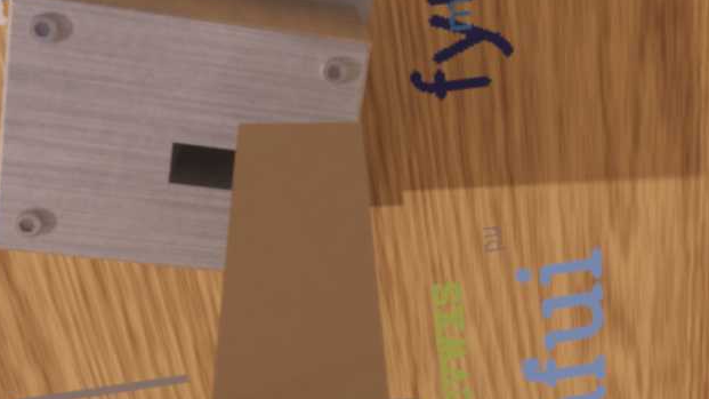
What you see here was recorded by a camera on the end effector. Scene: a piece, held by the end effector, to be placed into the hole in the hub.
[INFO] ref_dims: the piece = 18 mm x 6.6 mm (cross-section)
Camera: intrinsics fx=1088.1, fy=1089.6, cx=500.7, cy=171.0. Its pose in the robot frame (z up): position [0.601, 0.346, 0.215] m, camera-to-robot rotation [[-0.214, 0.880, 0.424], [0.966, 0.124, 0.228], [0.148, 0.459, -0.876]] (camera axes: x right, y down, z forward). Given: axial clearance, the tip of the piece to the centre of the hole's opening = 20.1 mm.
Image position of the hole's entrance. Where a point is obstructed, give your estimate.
[227, 169]

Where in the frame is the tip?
[301, 141]

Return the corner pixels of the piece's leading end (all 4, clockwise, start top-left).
[238, 122], [361, 121], [361, 159], [240, 161]

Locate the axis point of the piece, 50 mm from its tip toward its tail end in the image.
[301, 362]

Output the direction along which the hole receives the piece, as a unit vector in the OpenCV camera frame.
[-0.19, -0.28, 0.94]

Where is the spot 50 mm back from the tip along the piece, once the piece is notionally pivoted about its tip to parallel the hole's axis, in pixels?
[306, 261]

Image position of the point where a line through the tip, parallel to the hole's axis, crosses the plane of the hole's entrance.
[299, 110]

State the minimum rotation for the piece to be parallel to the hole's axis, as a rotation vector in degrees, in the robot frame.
[1, -15, 0]

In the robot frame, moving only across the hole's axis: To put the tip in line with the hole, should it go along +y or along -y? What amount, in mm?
-y, 10.4 mm

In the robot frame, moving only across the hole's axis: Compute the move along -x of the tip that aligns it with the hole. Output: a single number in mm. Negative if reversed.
-11.6

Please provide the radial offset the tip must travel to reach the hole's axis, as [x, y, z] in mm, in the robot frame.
[11.6, -10.4, 2.2]

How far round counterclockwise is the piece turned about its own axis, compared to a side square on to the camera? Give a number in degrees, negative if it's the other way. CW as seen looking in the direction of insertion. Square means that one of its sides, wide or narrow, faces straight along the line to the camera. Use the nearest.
+1

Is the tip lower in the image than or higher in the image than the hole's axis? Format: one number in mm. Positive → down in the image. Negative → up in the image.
-9.6

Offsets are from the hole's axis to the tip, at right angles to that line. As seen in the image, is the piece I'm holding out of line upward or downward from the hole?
upward

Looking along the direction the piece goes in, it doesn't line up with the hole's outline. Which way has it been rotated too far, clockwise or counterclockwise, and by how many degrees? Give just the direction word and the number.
counterclockwise 9

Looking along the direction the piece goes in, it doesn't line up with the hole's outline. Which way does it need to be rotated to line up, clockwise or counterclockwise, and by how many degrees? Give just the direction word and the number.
clockwise 9

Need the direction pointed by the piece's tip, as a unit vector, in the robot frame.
[-0.06, -0.02, -1.00]

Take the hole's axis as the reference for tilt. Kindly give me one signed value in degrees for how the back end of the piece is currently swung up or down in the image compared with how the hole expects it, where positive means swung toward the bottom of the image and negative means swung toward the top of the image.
+15°

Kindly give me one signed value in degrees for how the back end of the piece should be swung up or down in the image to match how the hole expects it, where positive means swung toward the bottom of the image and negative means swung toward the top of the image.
-15°

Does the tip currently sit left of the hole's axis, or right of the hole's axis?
Right

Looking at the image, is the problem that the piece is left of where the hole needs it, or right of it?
It's right of it.

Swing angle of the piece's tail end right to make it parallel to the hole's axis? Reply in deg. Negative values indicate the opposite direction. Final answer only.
+1
